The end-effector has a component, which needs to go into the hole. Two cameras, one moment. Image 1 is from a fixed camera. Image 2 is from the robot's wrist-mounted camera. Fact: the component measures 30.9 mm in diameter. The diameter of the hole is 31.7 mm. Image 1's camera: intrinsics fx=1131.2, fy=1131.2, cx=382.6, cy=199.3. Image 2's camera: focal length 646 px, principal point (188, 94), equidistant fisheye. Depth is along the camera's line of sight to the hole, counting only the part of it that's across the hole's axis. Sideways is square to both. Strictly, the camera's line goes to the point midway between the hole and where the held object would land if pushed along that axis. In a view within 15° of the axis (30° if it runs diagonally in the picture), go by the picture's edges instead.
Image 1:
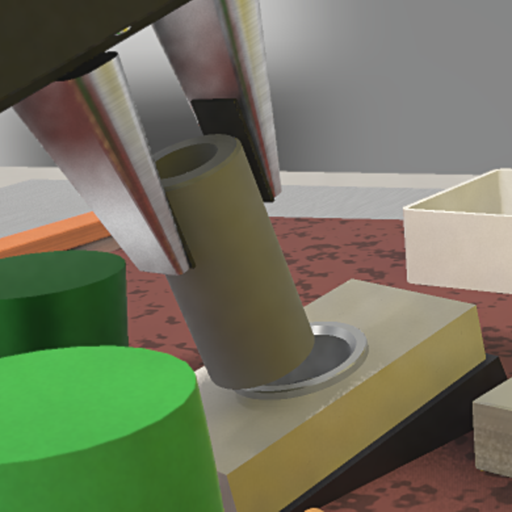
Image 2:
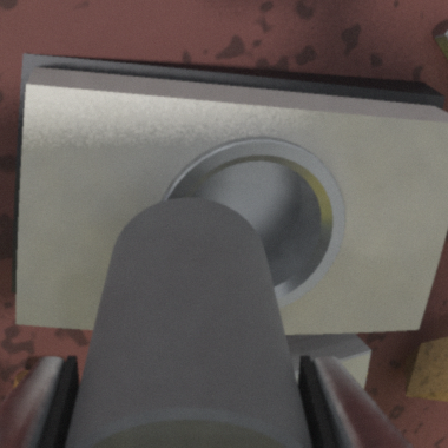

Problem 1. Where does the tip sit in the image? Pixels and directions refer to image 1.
(261, 354)

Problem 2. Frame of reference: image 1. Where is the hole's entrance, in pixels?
(296, 354)

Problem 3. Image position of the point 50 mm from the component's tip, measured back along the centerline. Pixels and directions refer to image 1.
(198, 199)

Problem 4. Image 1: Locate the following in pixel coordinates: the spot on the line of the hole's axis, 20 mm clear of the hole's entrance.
(281, 292)

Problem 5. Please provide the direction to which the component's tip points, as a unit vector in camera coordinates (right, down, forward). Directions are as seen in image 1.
[0.28, 0.86, 0.42]

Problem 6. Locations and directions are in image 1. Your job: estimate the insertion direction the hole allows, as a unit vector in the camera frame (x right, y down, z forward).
[0.19, 0.93, 0.33]

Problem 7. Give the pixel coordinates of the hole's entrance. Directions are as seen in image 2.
(254, 234)

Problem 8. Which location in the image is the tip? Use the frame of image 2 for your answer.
(188, 269)

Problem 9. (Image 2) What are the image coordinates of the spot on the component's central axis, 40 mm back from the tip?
(188, 397)

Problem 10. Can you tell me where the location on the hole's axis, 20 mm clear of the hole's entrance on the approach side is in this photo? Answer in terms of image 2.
(279, 279)

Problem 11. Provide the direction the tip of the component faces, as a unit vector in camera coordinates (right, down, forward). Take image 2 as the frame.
[0.00, -0.22, 0.98]

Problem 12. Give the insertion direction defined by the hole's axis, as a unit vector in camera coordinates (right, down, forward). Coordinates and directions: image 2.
[-0.15, -0.22, 0.96]

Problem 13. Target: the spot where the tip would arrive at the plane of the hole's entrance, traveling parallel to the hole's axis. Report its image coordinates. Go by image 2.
(182, 250)

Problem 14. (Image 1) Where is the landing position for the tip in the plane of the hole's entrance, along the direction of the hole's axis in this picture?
(268, 381)

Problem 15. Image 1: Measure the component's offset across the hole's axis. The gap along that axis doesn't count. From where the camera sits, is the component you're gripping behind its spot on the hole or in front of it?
In front

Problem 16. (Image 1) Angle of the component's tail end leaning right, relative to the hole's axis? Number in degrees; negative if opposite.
-6

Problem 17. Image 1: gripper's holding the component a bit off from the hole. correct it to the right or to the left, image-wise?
to the right

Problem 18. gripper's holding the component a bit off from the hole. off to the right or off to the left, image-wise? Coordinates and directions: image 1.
to the left

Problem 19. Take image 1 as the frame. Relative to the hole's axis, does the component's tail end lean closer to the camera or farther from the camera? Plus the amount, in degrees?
closer, 5°

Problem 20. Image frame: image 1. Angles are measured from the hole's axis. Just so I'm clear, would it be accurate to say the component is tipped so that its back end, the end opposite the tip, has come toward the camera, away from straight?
Yes
